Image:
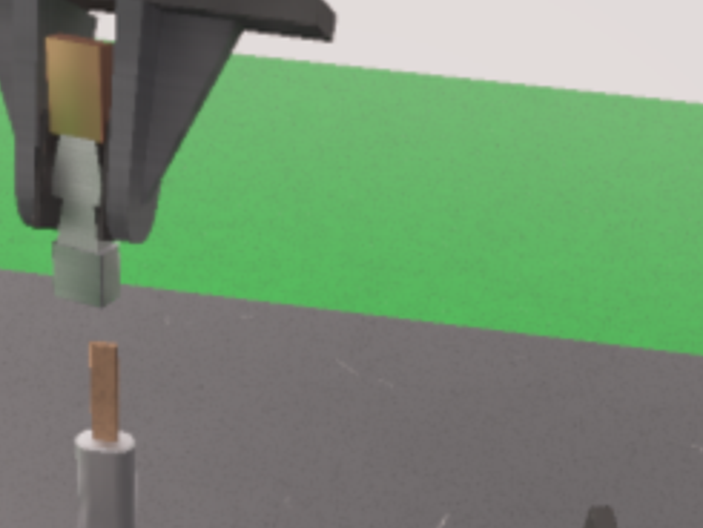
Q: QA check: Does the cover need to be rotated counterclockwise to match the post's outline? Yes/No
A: Yes
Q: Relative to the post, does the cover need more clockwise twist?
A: No.
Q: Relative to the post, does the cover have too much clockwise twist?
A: Yes.
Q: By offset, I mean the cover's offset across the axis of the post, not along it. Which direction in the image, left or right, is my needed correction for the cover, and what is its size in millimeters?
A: Right, 3.3 mm
